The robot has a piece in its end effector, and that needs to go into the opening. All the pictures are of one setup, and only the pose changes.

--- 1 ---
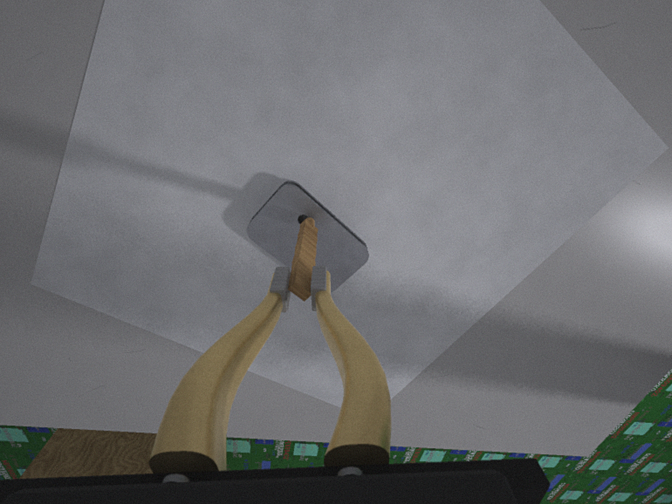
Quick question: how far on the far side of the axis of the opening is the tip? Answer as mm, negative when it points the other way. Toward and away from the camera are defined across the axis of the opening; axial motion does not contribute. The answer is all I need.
0.6
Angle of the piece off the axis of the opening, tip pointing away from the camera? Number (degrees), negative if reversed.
0
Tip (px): (309, 222)

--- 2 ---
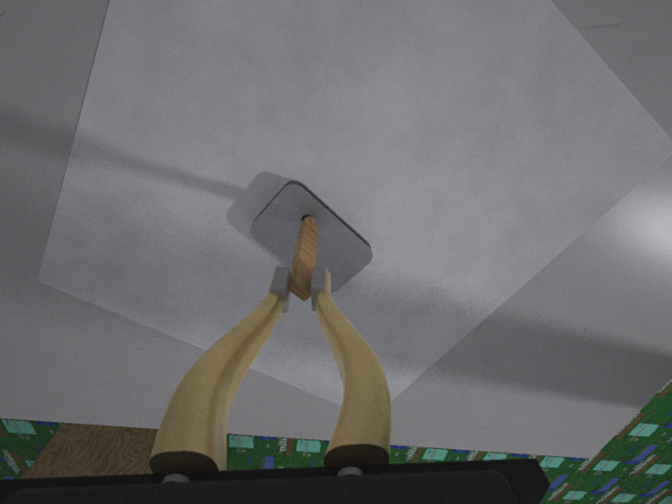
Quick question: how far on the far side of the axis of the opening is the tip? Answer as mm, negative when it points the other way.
0.4
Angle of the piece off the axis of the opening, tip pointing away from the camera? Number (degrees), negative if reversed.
0
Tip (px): (309, 220)

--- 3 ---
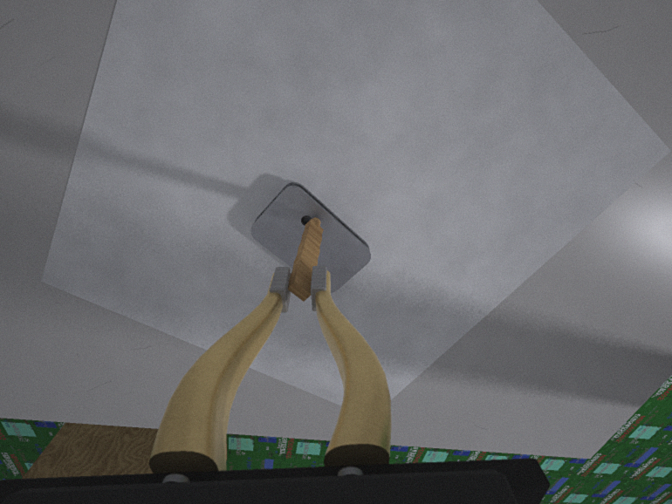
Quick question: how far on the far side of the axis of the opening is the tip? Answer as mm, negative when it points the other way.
-1.4
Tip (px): (315, 222)

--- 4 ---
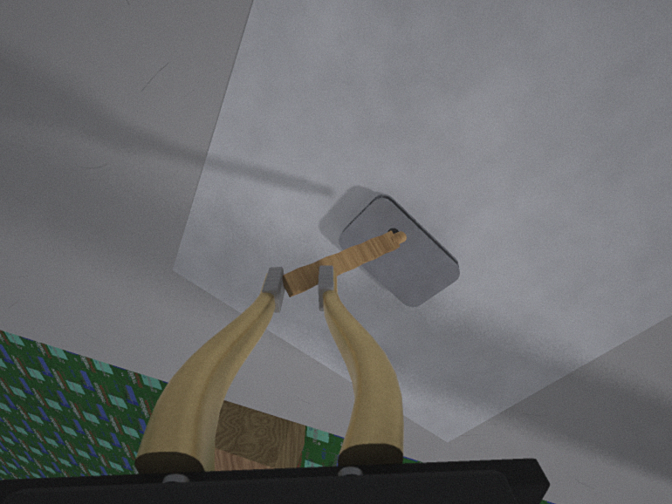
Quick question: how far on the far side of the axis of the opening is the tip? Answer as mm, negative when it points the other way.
-8.4
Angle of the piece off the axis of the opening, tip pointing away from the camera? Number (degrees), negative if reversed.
-5
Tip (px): (402, 236)

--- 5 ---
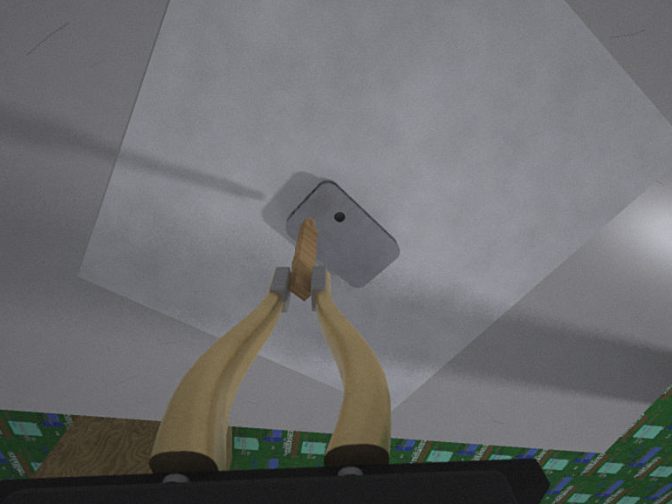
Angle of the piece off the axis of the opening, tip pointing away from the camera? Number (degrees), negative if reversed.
0
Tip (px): (309, 222)
